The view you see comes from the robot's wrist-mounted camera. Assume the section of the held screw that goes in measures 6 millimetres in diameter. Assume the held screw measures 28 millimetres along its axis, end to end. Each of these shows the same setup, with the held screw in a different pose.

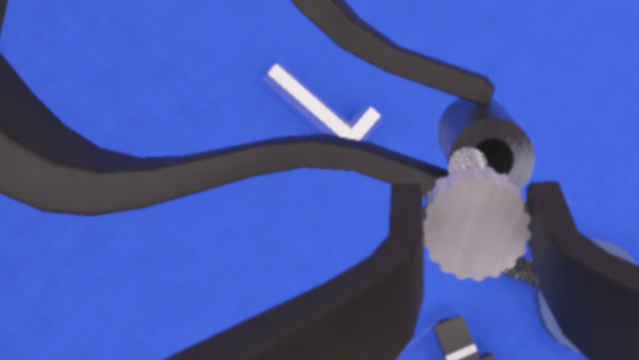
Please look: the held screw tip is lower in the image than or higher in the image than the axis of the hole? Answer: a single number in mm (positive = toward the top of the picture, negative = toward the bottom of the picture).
0
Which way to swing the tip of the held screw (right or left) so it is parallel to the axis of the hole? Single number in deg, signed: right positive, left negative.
-4
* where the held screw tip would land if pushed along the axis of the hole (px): (465, 161)

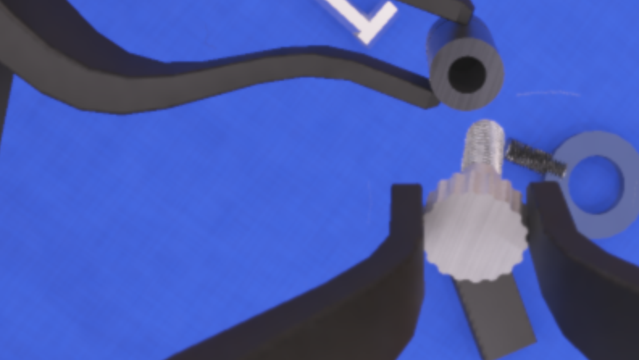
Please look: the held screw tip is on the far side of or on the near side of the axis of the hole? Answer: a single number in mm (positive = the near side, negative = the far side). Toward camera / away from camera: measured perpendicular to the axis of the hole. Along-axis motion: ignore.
-2
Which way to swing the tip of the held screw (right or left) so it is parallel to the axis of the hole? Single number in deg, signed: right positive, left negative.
-10
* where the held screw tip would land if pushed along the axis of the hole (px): (471, 84)

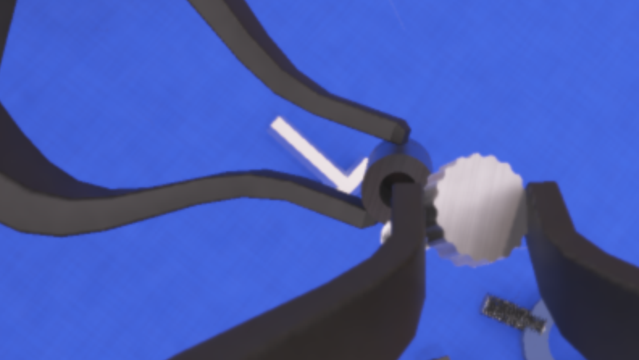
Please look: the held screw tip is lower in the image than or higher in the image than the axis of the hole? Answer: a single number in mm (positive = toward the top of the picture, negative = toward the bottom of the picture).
-2
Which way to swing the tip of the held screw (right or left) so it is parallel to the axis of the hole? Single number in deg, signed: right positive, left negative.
24
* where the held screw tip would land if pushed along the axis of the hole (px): (399, 201)
